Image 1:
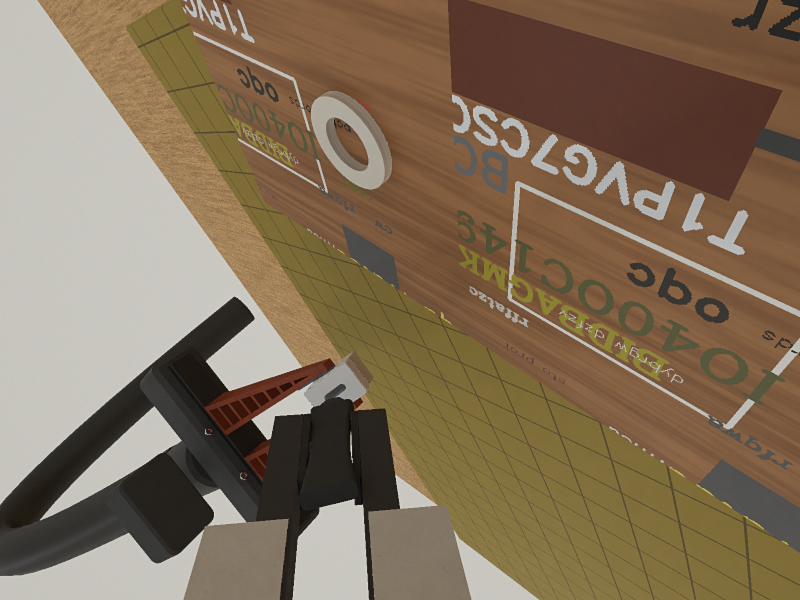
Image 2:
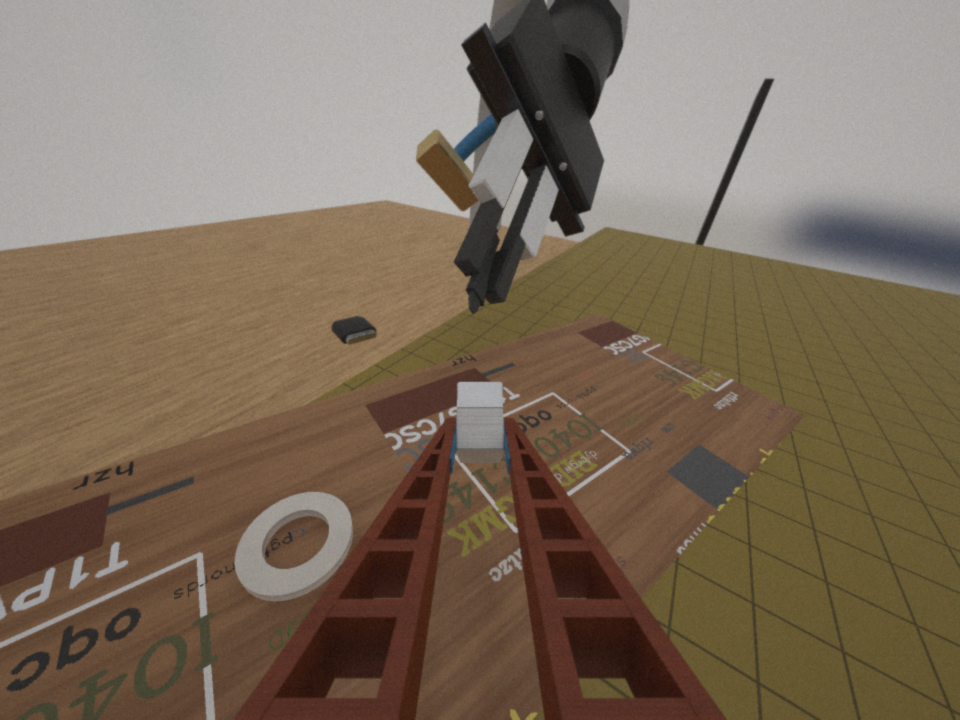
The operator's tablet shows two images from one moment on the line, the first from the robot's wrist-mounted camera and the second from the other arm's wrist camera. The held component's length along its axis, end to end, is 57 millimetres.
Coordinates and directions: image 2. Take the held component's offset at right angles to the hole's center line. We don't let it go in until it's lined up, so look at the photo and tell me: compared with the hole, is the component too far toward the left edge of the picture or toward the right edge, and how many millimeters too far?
Toward the left edge, 4 mm
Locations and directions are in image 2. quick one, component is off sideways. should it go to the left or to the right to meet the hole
to the right
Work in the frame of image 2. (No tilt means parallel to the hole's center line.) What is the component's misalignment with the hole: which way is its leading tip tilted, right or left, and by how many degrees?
Left, 11 degrees
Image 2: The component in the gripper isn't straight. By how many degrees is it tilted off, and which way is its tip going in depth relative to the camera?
4°, tip toward the camera
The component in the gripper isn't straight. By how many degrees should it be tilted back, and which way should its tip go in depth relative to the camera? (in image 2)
4°, tip away from the camera
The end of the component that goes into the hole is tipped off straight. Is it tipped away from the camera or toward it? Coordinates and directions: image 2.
toward
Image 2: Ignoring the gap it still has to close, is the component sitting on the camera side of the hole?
No
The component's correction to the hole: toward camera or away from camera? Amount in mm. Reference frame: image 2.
Toward camera, 14 mm.
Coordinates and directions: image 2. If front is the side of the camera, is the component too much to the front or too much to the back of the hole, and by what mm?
Too much to the back, 14 mm.
